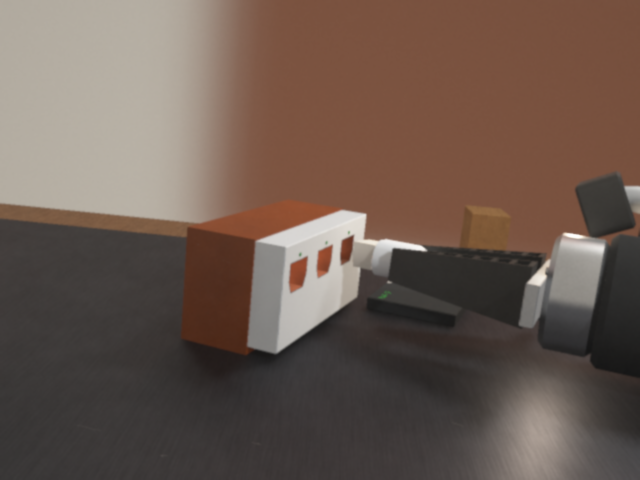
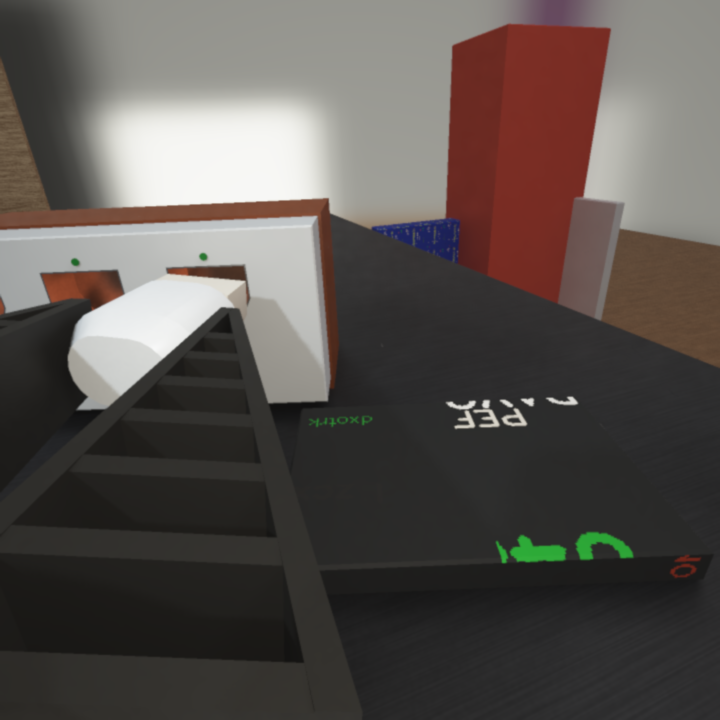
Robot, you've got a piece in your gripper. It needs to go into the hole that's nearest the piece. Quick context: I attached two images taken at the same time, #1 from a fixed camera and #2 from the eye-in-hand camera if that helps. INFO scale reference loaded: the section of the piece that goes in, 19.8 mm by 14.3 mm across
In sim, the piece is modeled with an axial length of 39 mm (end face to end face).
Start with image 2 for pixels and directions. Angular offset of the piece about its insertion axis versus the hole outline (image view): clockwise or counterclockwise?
clockwise
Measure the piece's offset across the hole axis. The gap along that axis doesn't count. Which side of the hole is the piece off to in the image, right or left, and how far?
Right, 1.7 mm
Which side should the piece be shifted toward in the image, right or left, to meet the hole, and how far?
Left, 1.7 mm
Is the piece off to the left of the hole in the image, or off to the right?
It's off to the right.
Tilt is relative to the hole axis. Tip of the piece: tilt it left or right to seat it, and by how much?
Left by 6°
